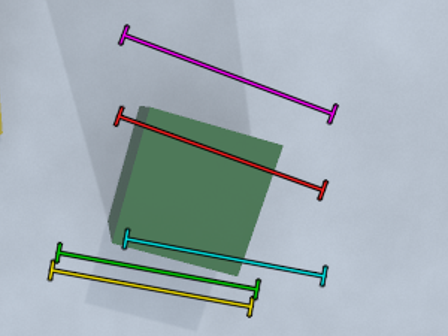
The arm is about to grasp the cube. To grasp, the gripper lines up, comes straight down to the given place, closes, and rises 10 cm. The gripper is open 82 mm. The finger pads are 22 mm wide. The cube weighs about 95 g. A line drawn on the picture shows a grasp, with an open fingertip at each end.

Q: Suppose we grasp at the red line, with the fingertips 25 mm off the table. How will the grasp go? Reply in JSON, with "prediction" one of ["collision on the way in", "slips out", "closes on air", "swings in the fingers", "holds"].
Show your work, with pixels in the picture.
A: Open fingertips: (118, 116) and (322, 190)
Way in: clear.
The fingers overlap it by 22 mm from their tips.
Width at the pads: 47 mm
Once gripped, the pads press on it head-on.
Weight: about 95 g
Center of mass: (186, 187), 18 mm horizontally from the middle of where it's gripped
The pads can hold that.
Answer: {"prediction": "holds"}
